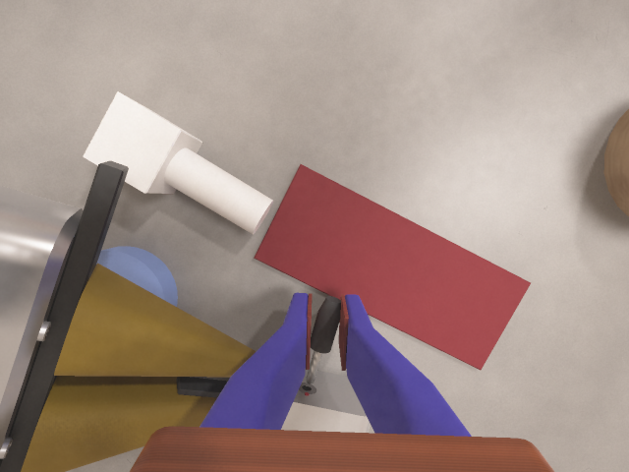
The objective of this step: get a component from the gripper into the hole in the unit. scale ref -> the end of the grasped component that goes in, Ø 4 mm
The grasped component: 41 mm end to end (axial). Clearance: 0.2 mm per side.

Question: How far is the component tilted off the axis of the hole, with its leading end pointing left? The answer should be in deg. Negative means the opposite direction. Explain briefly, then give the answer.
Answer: Leading end at [309, 382]
30 mm back along its center line: [327, 322]
If it were straight, that would be at [324, 319]
The difference has a component of 3.3 px right
At about 2.29 px/mm, that's 3.3 / 2.29 = 1.4 mm
Its back end leans asin(1.4 / 30) = 3° that way, so its leading end points left
Final answer: 3
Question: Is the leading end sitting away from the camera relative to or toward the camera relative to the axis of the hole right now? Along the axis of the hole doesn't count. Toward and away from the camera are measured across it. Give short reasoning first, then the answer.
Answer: Leading end at [309, 382], hole at [306, 388]
Gap along the axis ≈ 1.6 mm
Pushed straight in, it lands at [308, 385]
Its miss has a component of 3.5 px away from the camera
Scale that way ≈ 1.15 px/mm
Offset = 3.5 / 1.15 = 3.0 mm
Final answer: Away
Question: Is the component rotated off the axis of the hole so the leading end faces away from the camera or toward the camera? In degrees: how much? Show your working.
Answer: If it were straight, the component would be seen about 62° from end-on
It's seen about 57° from end-on
Its back end leans 62 - 57 = 5° toward the camera, so its leading end points away from the camera
Final answer: Away, 5 degrees
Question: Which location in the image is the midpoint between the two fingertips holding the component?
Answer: [325, 317]
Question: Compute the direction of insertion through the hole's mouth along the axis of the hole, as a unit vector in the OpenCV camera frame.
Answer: [-0.22, 0.97, 0.10]
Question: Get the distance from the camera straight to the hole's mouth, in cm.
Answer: 17.0 cm
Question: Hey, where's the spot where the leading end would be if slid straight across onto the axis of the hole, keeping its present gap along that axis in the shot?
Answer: [307, 385]
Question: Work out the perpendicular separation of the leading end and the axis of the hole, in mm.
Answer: 3.1 mm
